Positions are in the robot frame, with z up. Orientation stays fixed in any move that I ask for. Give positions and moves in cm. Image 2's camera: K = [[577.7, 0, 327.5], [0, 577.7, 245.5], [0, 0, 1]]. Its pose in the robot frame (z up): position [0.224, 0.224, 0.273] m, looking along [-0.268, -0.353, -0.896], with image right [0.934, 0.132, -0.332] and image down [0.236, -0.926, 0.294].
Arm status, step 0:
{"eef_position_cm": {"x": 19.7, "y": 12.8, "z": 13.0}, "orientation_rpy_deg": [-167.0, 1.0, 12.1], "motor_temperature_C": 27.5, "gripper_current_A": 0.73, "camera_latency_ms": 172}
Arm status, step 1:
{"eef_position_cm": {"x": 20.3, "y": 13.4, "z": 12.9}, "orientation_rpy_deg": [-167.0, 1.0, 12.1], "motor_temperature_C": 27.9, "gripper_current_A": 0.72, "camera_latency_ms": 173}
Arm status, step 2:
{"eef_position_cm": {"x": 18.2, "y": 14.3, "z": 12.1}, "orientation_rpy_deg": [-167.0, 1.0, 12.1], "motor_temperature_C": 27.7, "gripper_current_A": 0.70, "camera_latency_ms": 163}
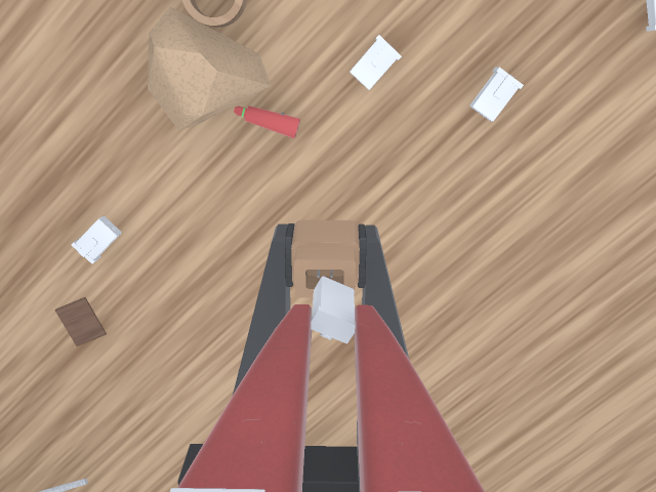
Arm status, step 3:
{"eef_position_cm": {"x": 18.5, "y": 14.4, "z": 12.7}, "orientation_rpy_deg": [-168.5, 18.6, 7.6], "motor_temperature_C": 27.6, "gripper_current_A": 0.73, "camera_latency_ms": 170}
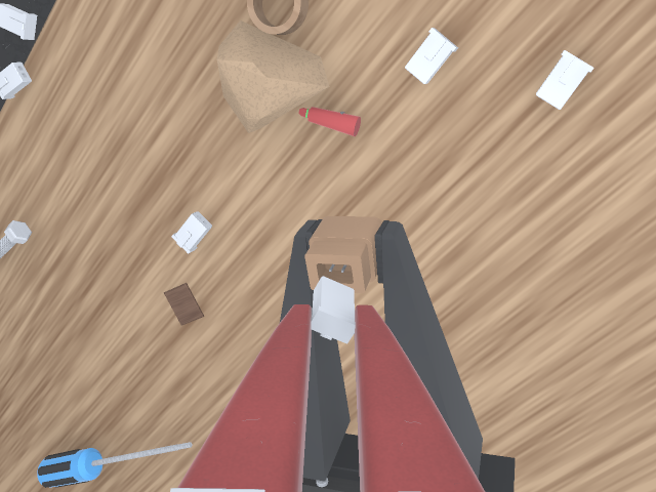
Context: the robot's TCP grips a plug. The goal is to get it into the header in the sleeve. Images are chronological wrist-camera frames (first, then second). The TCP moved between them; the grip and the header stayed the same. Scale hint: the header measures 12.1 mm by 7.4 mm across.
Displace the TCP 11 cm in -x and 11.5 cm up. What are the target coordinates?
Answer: {"x": 7.5, "y": 14.4, "z": 24.2}
